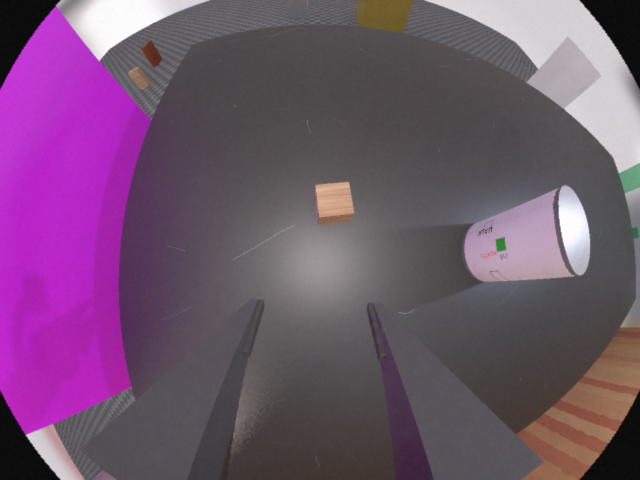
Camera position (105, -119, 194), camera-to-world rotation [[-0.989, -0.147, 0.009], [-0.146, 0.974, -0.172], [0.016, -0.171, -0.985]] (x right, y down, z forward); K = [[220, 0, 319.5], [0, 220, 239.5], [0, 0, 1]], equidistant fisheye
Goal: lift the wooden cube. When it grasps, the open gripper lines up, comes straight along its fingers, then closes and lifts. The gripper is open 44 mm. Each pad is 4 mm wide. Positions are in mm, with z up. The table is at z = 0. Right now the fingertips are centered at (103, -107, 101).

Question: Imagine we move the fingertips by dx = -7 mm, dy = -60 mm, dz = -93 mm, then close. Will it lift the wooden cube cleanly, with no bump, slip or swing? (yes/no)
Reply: no

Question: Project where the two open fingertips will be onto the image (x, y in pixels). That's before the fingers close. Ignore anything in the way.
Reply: (309, 223) and (359, 225)

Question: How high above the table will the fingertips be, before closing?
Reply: 8 mm

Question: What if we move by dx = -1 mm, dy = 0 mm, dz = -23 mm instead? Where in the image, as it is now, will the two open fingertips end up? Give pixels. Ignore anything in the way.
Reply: (275, 298) and (358, 300)
